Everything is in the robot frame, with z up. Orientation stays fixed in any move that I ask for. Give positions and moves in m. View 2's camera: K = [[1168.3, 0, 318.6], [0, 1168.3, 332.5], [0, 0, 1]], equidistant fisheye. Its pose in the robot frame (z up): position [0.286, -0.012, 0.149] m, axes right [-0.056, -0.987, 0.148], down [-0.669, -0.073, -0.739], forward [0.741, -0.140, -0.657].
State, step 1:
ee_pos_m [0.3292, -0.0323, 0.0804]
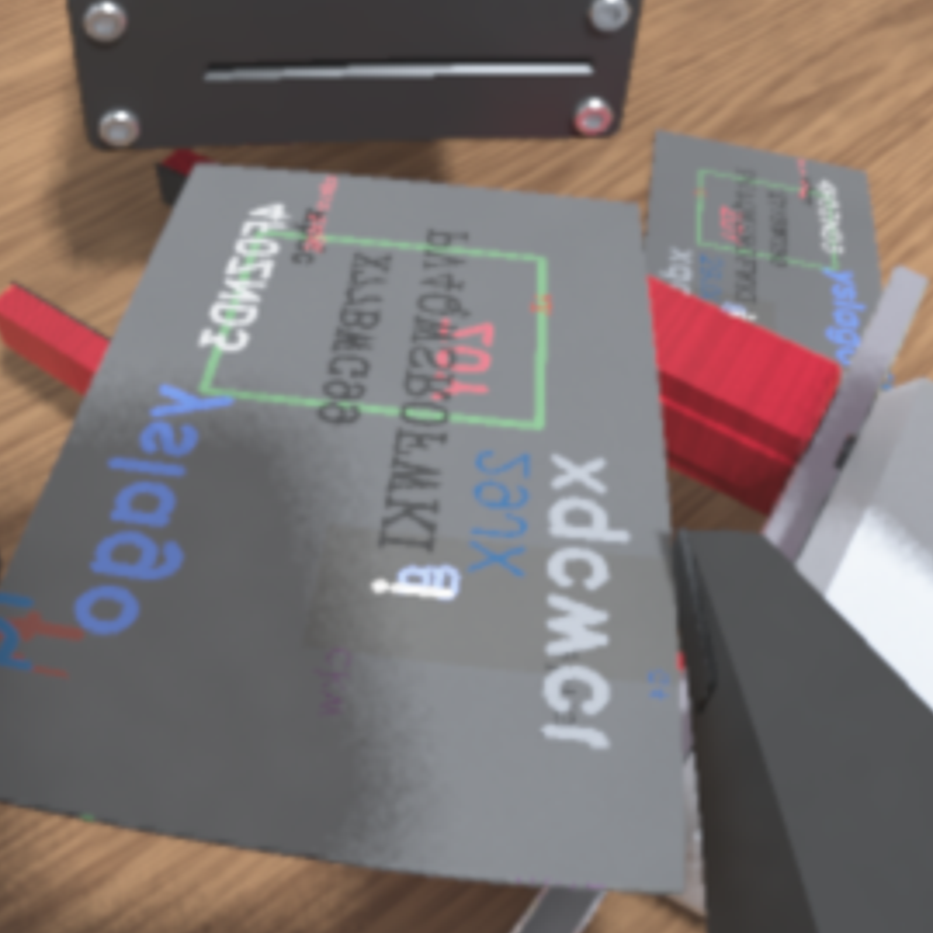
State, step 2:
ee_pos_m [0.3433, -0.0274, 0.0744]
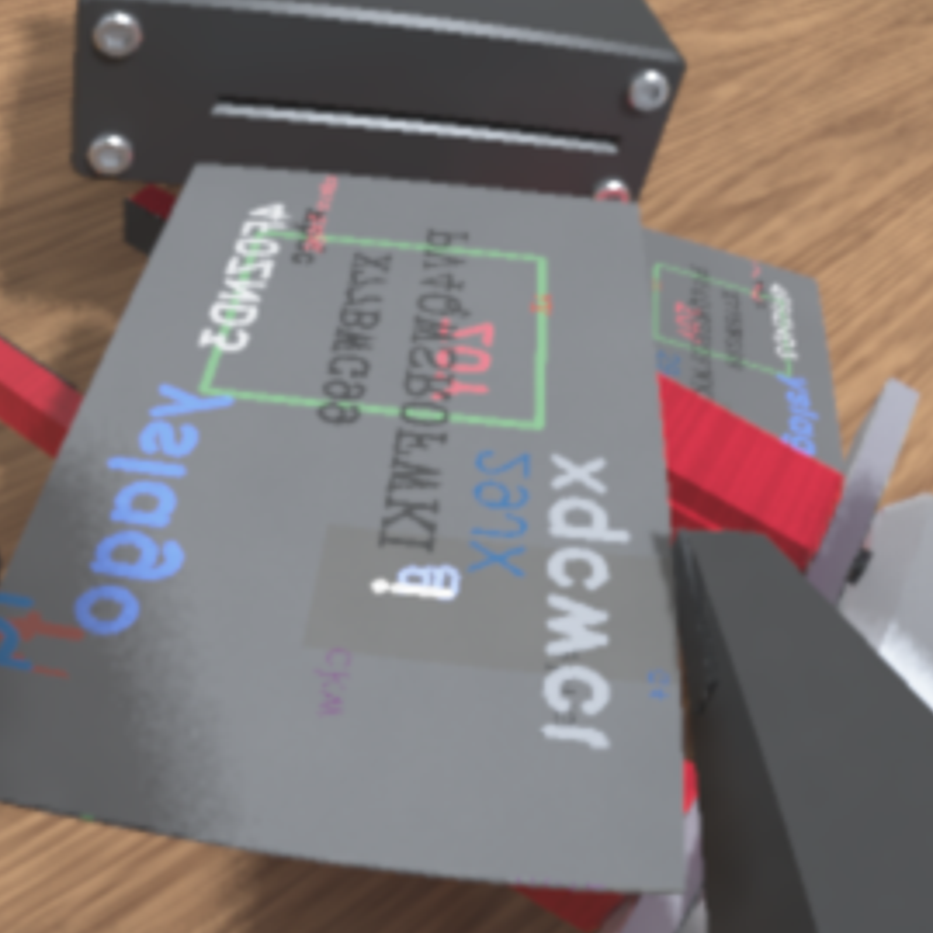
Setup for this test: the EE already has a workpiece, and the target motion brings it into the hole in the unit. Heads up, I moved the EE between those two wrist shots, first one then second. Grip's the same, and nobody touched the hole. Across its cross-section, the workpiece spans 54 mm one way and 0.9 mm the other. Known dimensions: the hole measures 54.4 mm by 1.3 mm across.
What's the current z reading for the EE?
0.0744 m
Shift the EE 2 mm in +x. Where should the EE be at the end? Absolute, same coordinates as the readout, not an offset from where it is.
[0.3453, -0.0274, 0.0744]
